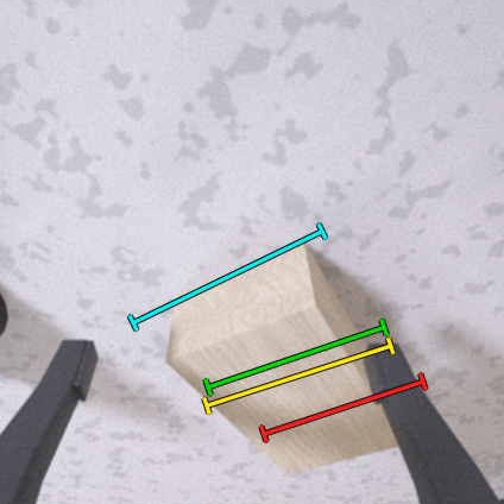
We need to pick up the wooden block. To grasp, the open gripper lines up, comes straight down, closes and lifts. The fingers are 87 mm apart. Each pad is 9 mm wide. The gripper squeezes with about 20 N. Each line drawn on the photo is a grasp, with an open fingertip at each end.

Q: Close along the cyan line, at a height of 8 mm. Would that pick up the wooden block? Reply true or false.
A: false
